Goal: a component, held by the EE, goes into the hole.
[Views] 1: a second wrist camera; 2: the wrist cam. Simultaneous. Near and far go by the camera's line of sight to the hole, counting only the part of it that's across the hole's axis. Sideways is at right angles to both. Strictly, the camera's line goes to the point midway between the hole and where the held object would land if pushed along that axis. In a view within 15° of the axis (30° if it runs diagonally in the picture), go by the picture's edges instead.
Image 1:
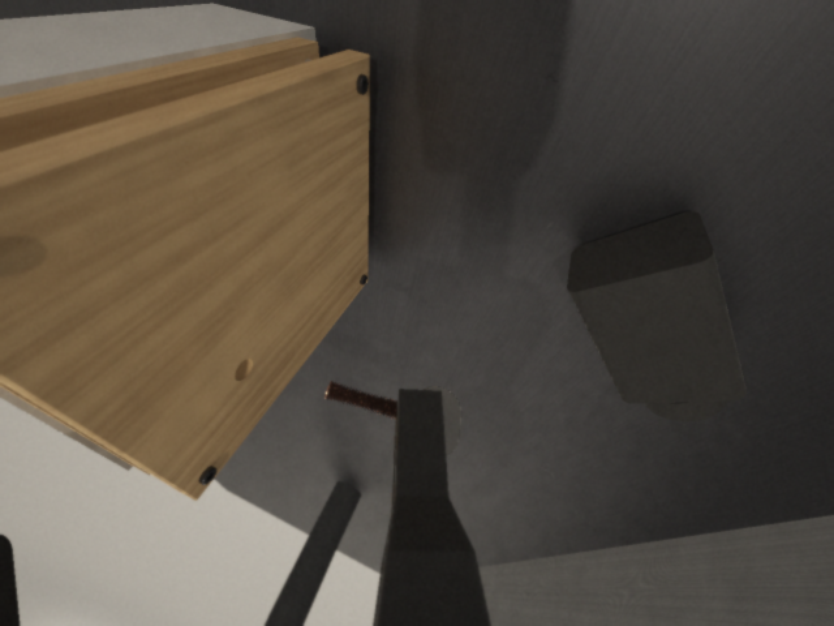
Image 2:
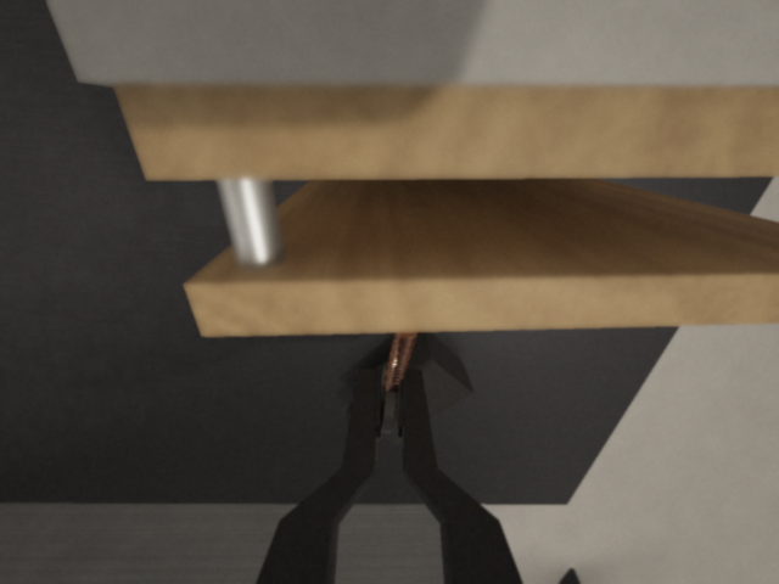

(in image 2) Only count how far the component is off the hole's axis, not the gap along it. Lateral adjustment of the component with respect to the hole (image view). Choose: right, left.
Right
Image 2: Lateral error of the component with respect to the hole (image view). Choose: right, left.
Left
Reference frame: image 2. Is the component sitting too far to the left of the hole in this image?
Yes
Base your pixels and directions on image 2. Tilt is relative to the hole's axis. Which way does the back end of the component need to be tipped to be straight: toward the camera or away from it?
The back end needs to be tipped toward the camera.
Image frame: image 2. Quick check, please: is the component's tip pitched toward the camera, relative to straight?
Yes
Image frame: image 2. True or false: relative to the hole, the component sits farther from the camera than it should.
True
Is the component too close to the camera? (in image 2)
No.
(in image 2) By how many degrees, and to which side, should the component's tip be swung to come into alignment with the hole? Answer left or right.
10 degrees, left
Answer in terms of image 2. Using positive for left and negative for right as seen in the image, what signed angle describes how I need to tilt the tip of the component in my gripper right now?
10°
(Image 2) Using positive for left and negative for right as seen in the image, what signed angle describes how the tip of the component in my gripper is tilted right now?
-10°
